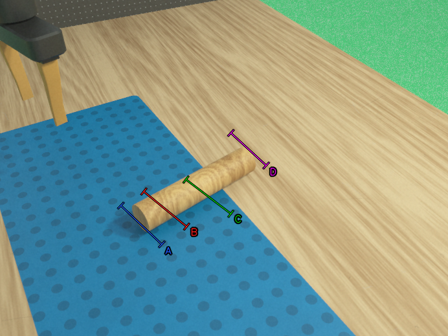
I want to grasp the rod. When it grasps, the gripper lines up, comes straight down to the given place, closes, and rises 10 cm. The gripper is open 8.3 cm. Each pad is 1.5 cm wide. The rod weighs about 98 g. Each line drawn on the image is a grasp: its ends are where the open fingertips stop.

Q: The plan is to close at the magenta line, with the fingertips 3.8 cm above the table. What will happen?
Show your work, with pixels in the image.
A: Open fingertips: (230, 132) and (266, 165)
Way in: clear.
Between the pads: nothing. They close 0.2 cm short of it.
Answer: The fingers miss it, and close on air.
